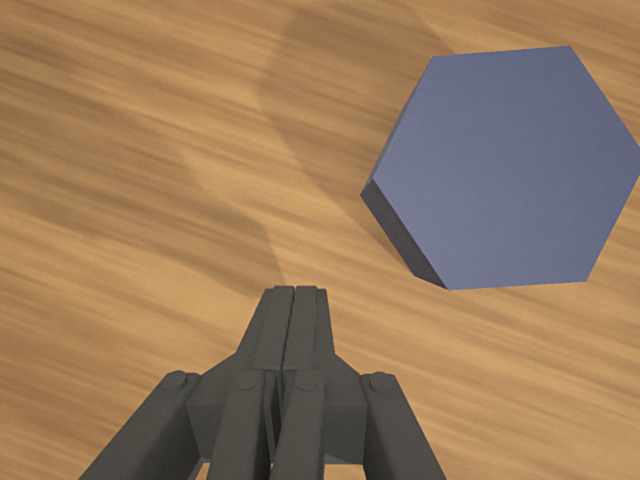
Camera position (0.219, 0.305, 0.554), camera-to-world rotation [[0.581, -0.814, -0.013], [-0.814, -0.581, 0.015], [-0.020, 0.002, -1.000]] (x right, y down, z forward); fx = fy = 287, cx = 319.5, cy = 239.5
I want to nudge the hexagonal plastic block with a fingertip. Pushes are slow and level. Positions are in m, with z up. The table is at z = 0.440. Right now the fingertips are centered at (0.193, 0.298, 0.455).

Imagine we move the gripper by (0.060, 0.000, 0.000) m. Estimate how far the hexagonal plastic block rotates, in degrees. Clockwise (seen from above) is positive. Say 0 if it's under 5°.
23

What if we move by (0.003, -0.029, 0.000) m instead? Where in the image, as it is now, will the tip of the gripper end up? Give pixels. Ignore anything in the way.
(369, 353)
